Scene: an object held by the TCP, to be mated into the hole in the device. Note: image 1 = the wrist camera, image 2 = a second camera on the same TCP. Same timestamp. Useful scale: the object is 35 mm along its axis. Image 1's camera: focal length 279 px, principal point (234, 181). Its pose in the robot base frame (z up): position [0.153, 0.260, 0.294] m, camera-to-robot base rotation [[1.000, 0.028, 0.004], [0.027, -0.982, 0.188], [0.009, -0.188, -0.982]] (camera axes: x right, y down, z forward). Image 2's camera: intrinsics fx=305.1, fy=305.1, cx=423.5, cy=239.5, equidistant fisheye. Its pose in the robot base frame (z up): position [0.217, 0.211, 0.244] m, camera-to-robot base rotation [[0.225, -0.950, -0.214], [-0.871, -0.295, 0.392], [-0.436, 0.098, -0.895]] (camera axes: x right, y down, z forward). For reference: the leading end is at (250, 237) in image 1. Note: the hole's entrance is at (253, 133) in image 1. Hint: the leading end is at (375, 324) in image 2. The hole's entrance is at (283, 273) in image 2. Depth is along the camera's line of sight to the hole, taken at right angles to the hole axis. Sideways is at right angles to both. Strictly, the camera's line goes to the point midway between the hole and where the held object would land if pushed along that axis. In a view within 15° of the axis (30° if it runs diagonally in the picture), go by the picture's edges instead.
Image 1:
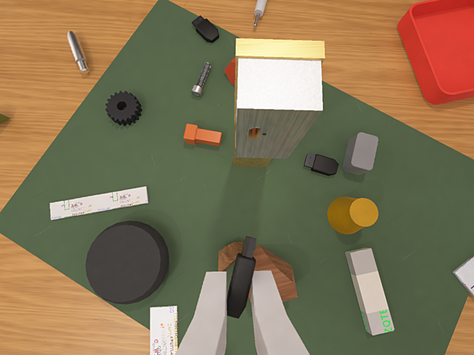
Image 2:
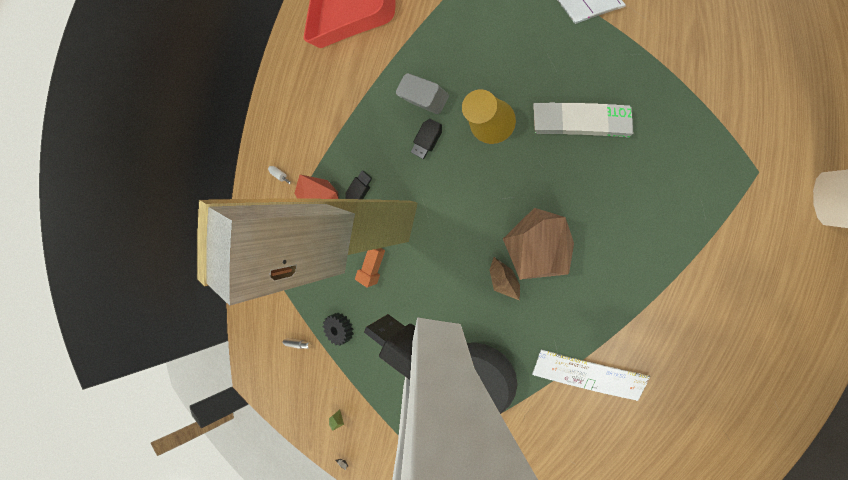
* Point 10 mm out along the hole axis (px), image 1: (253, 152)
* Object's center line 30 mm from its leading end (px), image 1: (235, 302)
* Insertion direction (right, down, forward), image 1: [0.03, -0.98, 0.19]
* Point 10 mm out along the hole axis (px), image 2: (297, 281)
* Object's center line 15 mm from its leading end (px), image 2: (408, 348)
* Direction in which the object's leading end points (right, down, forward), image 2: [-0.81, -0.49, 0.33]
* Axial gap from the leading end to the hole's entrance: 51.1 mm
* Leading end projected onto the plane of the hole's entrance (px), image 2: (284, 274)
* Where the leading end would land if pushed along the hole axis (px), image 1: (252, 133)

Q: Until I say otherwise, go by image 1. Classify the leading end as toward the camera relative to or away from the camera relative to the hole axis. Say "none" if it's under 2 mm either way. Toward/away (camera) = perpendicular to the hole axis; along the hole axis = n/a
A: none

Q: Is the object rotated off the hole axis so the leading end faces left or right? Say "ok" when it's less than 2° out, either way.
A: Right

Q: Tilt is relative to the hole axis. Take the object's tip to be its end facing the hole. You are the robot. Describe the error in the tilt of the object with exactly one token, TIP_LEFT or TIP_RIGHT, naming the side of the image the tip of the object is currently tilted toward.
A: TIP_RIGHT

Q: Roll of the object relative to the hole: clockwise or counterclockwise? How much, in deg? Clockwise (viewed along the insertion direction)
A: Counterclockwise, 0.7°
